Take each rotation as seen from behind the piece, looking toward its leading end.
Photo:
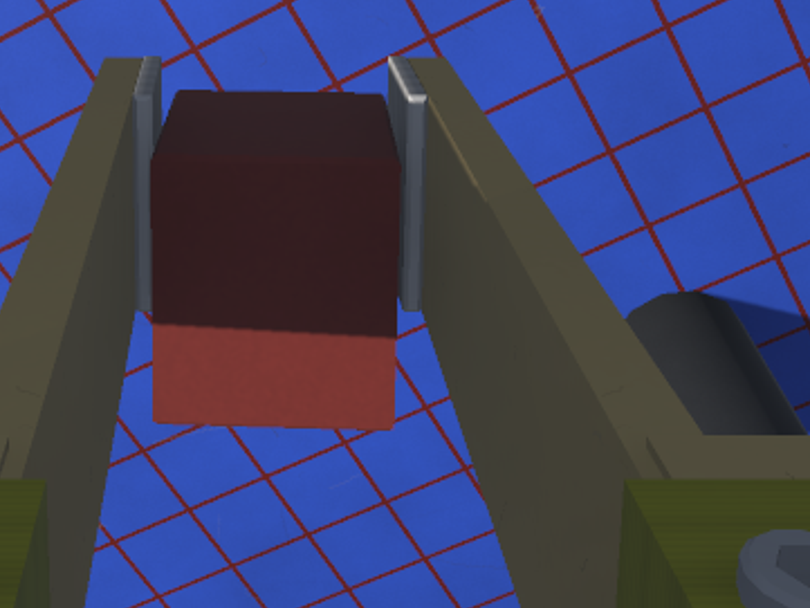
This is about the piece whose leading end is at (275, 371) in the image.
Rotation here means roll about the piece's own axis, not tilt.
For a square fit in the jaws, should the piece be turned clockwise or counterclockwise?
counterclockwise
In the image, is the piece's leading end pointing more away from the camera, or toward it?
away
